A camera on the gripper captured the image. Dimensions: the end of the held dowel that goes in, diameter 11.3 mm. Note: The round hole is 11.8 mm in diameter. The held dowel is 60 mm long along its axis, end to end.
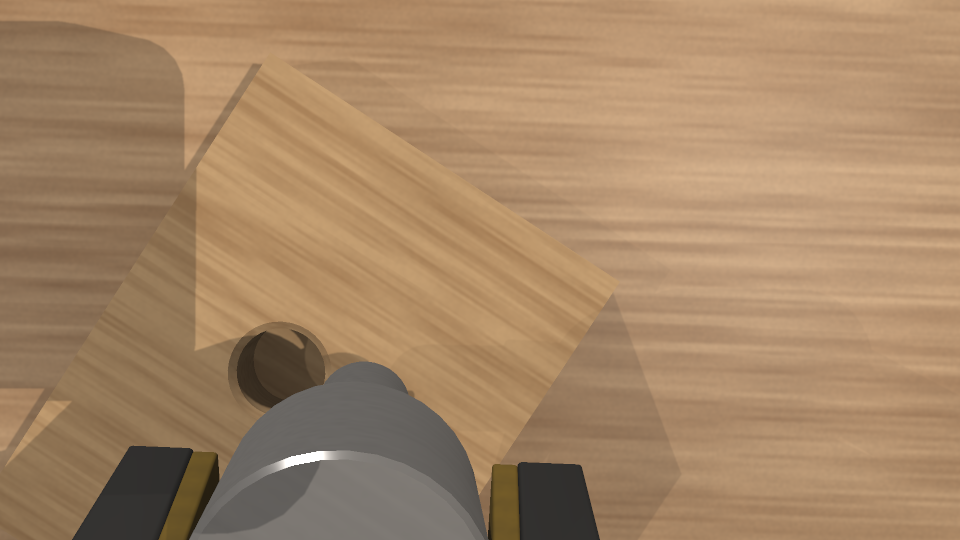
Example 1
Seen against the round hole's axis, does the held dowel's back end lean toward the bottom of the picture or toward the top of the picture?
Down
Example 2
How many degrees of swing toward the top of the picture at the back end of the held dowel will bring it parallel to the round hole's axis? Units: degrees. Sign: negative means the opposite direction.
+4
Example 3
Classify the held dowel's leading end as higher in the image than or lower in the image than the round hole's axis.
Lower
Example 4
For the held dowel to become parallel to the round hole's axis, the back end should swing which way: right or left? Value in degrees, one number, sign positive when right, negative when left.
-3
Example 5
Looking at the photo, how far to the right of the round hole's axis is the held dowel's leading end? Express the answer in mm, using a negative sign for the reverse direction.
+12.2
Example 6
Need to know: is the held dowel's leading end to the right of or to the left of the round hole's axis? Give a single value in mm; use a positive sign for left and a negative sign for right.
-12.2
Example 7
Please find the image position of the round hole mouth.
(279, 373)
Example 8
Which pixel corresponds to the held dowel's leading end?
(364, 406)
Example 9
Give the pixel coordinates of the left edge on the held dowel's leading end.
(317, 407)
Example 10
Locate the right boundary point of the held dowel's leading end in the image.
(410, 406)
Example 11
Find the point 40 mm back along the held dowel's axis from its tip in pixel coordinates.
(349, 515)
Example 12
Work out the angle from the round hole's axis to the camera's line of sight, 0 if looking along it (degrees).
12°
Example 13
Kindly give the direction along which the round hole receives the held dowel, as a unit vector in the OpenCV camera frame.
[-0.01, -0.05, 1.00]
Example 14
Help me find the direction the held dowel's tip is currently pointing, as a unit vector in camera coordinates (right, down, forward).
[-0.07, -0.12, 0.99]
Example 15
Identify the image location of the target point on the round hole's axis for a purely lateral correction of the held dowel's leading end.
(264, 386)
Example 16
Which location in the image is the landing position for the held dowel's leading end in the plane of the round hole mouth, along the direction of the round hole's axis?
(371, 392)
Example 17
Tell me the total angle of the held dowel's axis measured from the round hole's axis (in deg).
5°
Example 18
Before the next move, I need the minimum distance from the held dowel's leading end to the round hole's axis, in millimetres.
12.4 mm
